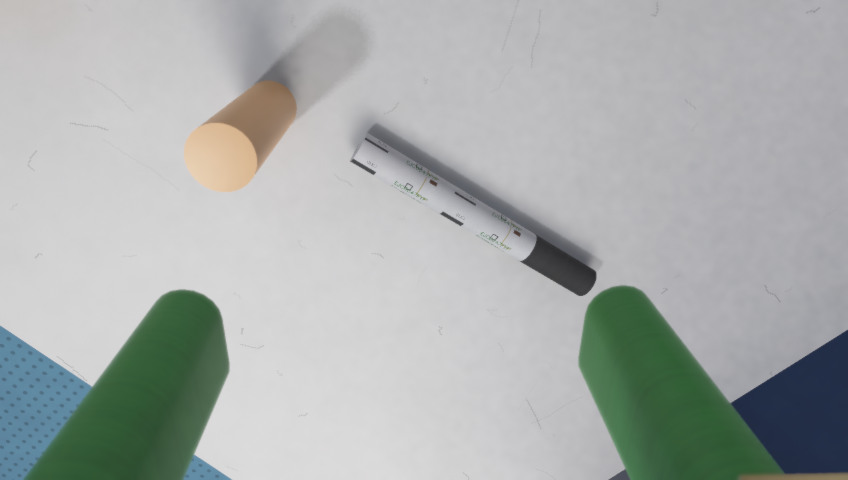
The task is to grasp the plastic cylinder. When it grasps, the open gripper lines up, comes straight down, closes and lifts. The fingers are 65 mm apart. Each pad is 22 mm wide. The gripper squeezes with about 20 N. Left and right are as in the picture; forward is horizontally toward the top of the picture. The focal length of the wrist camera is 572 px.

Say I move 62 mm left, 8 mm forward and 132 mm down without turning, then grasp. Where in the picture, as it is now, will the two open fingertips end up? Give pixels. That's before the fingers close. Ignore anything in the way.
(154, 126) and (326, 126)

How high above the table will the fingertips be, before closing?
53 mm

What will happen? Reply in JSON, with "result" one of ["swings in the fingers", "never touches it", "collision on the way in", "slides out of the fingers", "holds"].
{"result": "holds"}

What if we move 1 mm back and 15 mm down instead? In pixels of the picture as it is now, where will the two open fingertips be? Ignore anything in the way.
(247, 300) and (559, 297)

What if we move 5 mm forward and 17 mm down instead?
(245, 274) and (560, 272)

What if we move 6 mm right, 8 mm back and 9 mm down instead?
(272, 346) and (590, 342)

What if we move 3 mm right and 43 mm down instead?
(287, 240) and (545, 239)

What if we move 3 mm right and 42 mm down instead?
(286, 241) and (546, 240)

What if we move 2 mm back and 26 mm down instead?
(259, 282) and (547, 280)
